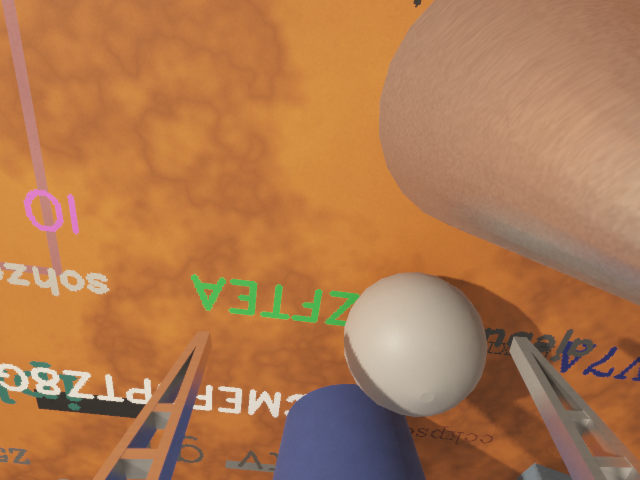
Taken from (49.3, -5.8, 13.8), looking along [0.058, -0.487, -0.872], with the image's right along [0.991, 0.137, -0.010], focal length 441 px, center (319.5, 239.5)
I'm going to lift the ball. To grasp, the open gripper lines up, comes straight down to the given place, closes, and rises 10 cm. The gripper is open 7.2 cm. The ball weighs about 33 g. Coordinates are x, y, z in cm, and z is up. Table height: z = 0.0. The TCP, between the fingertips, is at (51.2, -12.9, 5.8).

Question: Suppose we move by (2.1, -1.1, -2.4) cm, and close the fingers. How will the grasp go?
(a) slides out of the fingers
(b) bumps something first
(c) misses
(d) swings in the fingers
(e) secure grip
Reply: a

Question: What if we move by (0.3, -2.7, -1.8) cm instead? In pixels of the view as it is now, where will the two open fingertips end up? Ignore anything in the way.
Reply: (231, 367) and (467, 371)

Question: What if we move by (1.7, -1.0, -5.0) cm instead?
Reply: (289, 267) and (494, 271)

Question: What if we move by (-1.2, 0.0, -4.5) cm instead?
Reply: (204, 241) and (425, 244)

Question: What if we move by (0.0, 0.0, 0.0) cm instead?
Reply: (211, 340) and (510, 345)
